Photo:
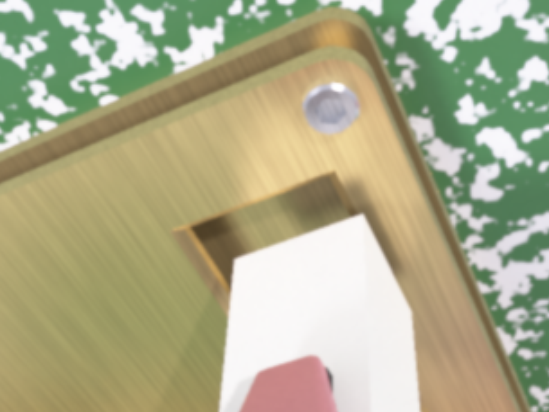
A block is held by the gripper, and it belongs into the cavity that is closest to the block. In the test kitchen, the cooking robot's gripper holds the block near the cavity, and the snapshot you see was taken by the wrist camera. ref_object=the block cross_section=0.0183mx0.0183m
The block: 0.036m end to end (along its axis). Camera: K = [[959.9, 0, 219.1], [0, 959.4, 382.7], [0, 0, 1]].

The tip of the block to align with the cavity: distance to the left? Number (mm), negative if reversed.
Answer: 5.2
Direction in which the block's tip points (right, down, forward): [0.08, -0.73, 0.68]
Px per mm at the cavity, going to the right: 7.1
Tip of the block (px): [324, 285]
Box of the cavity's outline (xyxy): [183, 182, 387, 337]

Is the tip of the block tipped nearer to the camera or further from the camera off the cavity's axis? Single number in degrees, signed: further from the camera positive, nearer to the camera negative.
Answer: 1
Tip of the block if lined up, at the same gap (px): [286, 286]
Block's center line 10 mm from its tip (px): [324, 336]
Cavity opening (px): [287, 266]

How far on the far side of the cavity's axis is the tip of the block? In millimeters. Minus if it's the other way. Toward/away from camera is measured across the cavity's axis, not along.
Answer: -0.4

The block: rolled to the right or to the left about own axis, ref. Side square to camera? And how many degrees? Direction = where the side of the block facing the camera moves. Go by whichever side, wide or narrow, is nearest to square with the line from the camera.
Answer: Left, 23°
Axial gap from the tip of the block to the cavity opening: 4.2 mm
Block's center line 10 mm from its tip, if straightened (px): [323, 336]
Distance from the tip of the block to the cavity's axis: 5.2 mm
